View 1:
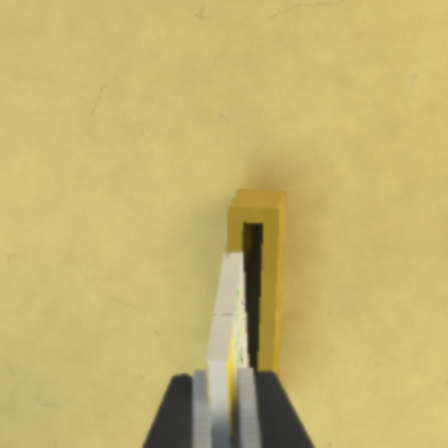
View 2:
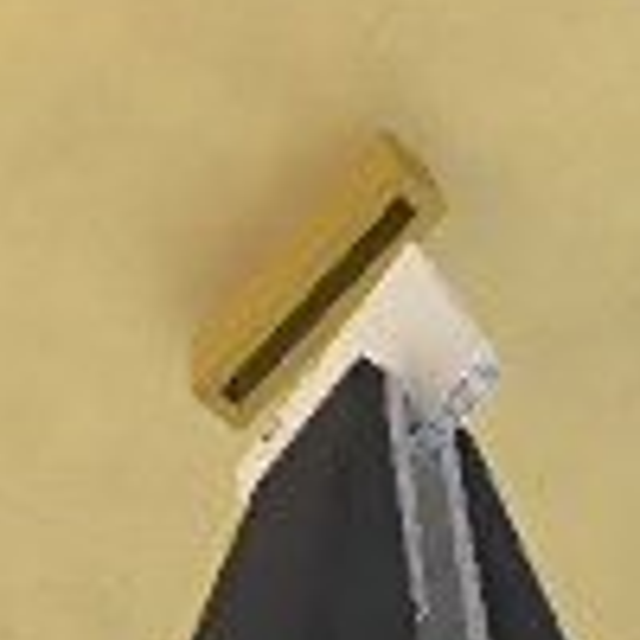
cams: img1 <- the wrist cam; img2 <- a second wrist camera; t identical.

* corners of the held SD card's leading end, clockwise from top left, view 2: [409, 240], [429, 255], [255, 482], [235, 468]
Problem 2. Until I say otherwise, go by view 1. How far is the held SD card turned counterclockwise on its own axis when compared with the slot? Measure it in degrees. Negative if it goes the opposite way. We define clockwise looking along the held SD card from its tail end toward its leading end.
+4
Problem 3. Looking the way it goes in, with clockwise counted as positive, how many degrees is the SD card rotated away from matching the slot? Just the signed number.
-4
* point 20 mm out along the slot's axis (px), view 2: [339, 392]
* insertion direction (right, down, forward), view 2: [-0.03, -0.30, 0.95]
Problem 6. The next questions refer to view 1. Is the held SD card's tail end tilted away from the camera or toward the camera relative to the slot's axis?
away
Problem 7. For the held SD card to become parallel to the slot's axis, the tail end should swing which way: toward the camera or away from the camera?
toward
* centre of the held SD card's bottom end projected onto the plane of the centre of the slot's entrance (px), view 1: [249, 318]
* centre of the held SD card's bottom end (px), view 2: [331, 363]
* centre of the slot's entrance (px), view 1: [249, 319]
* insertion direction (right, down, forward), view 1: [0.19, -0.22, 0.96]
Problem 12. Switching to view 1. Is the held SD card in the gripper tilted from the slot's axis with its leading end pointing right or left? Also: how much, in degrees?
5° left
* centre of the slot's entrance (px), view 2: [318, 302]
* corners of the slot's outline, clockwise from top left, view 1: [242, 222], [263, 223], [256, 413], [236, 412]
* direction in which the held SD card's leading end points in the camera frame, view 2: [-0.04, -0.20, 0.98]
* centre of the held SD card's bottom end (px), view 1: [238, 350]
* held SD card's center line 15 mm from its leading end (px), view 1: [232, 405]
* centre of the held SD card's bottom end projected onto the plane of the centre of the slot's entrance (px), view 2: [317, 303]
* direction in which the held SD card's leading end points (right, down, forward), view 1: [0.13, -0.31, 0.94]
